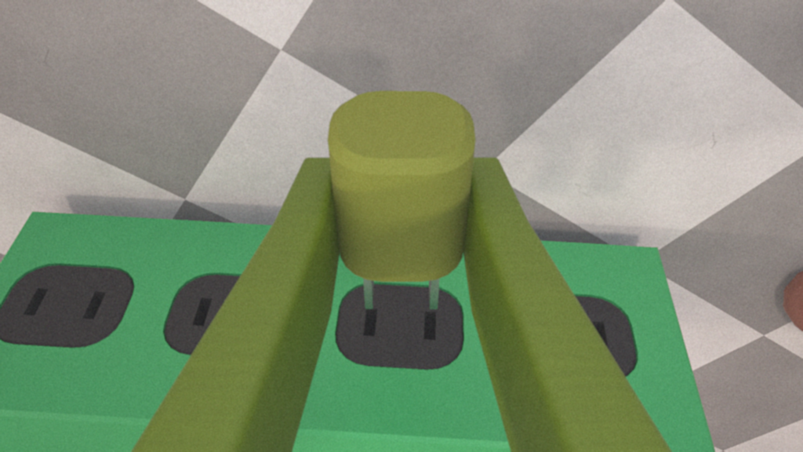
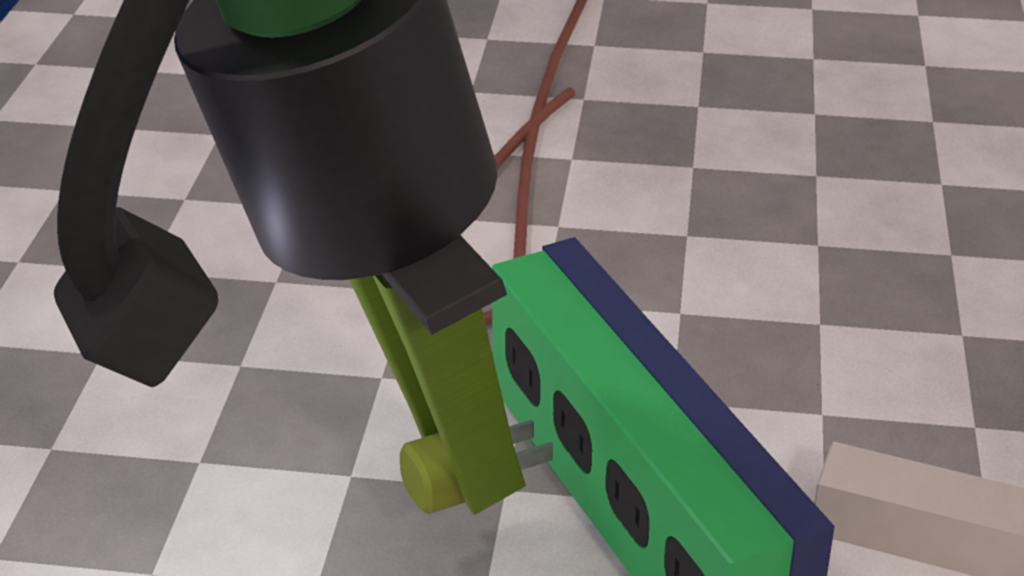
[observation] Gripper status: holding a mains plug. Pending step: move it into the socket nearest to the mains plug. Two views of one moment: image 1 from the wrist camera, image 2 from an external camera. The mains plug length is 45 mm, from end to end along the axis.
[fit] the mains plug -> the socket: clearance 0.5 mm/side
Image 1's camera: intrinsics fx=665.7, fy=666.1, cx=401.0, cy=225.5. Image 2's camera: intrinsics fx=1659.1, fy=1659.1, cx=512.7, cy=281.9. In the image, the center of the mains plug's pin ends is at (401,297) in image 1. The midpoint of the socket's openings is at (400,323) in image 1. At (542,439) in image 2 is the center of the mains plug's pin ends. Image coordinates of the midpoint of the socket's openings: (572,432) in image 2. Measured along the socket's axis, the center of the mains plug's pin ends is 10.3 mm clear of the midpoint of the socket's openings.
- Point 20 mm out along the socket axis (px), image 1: (402,262)
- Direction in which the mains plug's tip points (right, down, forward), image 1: [0.00, 0.66, 0.75]
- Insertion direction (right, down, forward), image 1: [-0.03, 0.69, 0.72]
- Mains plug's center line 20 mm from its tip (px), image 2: (485,457)
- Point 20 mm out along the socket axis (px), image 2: (514,450)
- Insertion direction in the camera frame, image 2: [0.90, -0.26, 0.35]
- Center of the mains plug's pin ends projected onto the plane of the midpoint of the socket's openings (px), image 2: (572,430)
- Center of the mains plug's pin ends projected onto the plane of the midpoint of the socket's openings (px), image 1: (400,326)
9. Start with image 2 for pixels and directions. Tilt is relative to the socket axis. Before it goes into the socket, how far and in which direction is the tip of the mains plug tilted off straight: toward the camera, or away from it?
2° away from the camera
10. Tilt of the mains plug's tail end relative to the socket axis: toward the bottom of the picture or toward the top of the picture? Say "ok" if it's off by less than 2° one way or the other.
ok
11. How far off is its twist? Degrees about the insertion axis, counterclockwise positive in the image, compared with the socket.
+3
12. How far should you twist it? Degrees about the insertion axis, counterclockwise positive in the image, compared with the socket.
-3
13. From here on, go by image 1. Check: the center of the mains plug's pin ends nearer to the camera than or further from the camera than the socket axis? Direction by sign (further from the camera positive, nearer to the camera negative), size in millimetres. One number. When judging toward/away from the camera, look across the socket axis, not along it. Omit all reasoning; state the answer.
-0.8
